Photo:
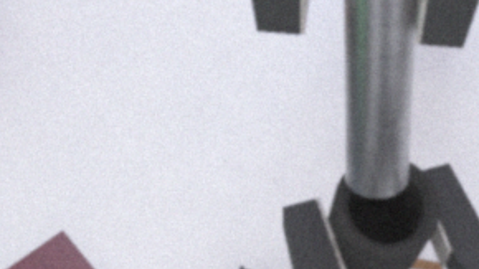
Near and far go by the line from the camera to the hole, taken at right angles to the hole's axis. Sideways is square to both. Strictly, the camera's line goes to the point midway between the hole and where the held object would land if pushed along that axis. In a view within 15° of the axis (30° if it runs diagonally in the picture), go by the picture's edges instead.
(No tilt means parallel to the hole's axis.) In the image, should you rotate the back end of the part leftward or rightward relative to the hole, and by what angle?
Rightward, 15°

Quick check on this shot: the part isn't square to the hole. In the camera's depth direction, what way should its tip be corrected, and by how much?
Away from the camera, 22°

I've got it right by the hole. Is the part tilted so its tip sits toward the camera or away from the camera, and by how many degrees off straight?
Tip toward the camera, 22°

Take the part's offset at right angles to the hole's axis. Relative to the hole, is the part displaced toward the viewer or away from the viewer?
Away from the viewer

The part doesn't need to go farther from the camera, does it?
No, it doesn't.

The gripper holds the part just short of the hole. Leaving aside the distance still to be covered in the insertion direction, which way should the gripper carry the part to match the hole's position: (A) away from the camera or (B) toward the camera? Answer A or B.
B

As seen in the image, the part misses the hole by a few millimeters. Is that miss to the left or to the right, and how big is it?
To the left, 4 mm

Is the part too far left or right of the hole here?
left

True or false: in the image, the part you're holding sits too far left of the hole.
True
